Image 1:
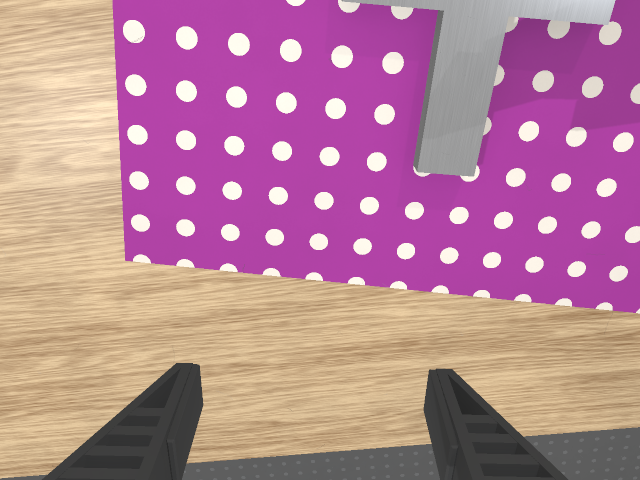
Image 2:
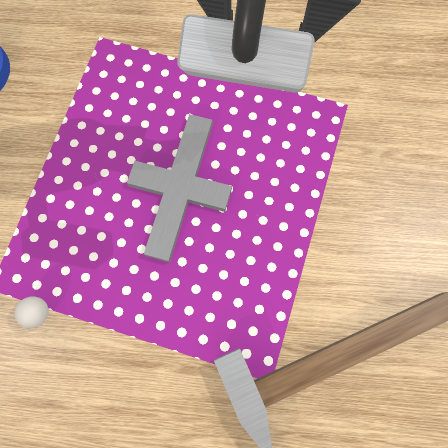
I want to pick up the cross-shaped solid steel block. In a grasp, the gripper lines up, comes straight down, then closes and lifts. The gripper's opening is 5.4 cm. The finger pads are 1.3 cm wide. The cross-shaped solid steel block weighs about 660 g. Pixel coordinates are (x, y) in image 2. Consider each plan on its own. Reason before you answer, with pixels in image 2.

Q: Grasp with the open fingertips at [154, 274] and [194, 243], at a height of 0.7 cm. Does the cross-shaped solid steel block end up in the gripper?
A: Way in: clear.
The fingers overlap it by 0.5 cm from their tips.
They meet a corner or a slope.
That's too steep for friction to hold.
Answer: No

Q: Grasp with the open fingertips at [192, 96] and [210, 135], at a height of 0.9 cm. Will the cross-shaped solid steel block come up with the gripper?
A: Way in: a finger hits the cross-shaped solid steel block at [205, 137].
Answer: No.
